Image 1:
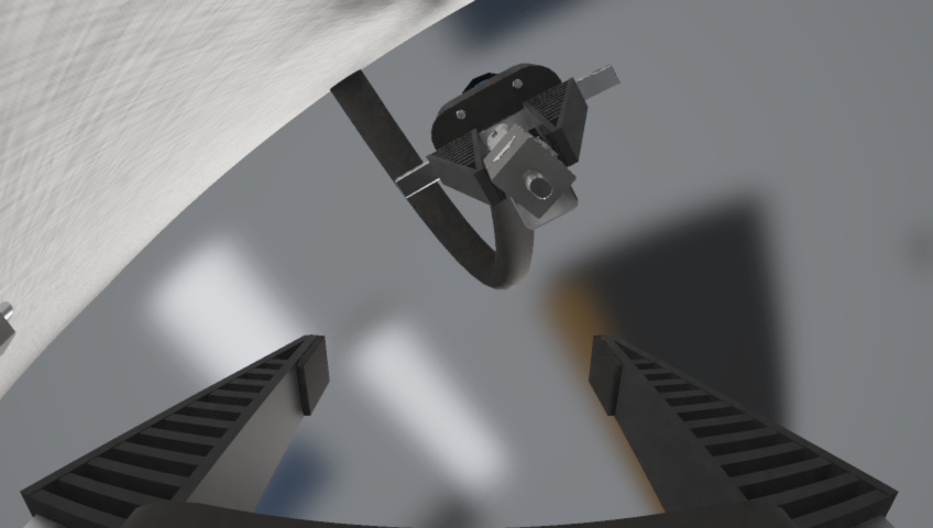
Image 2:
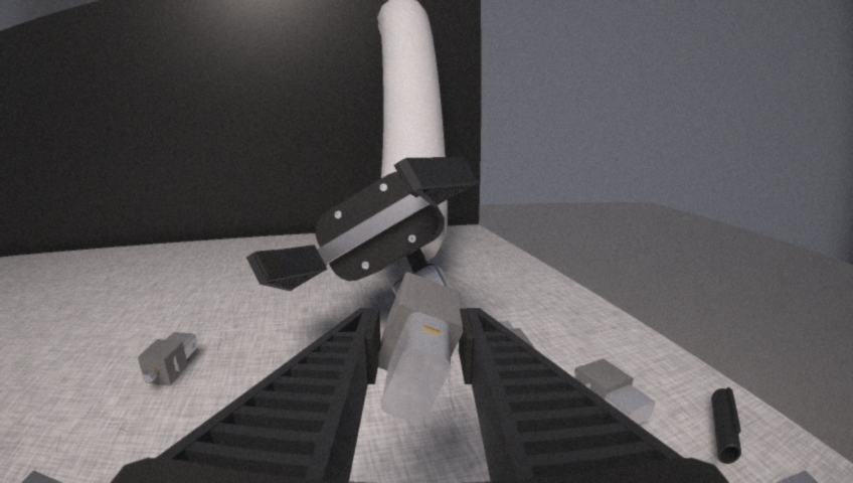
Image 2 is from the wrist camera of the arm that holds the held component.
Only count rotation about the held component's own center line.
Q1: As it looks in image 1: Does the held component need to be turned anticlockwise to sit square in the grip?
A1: no
